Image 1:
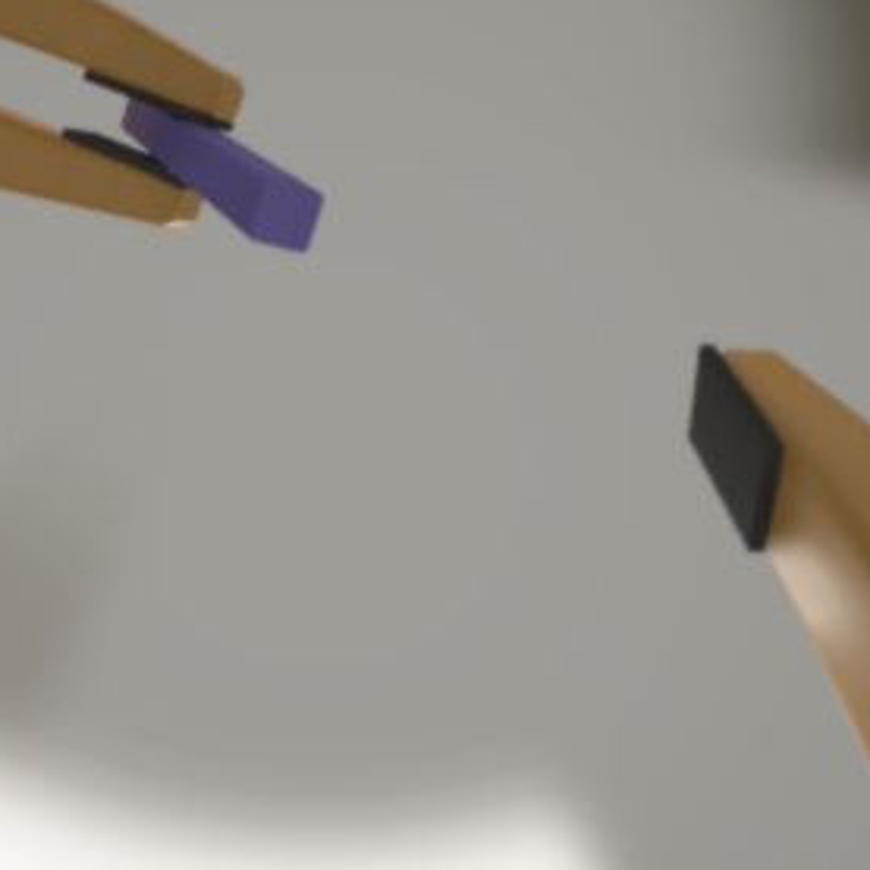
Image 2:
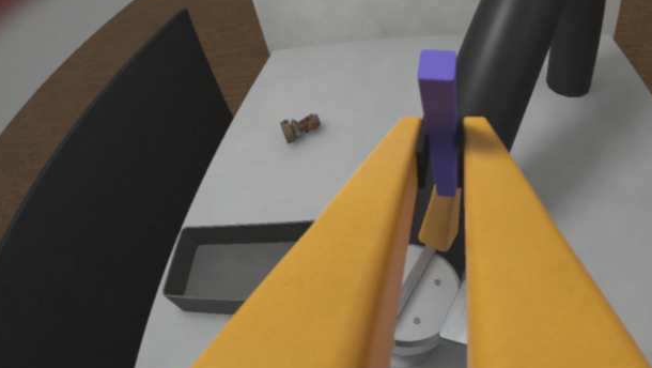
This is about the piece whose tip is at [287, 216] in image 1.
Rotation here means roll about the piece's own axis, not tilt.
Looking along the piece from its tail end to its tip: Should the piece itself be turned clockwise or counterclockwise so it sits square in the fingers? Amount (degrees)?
Counterclockwise, 4.4 degrees

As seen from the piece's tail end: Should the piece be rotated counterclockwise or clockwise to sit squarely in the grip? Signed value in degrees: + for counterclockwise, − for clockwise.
4.4
